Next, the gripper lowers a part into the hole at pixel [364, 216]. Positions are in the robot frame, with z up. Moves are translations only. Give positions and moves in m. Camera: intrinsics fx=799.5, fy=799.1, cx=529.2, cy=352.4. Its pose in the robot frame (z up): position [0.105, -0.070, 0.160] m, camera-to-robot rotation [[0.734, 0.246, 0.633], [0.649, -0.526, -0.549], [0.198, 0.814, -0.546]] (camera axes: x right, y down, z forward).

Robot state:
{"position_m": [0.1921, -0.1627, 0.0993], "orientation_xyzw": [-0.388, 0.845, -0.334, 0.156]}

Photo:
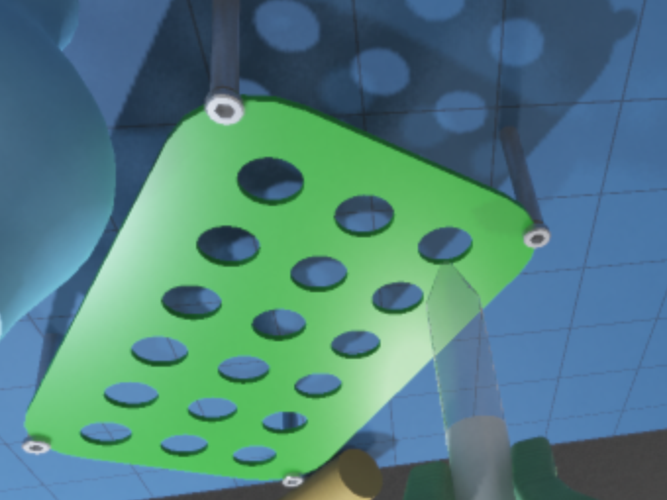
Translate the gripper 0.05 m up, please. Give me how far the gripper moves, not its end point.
[0.0000, 0.0000, 0.0500]

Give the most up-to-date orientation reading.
[-0.388, 0.845, -0.334, 0.156]
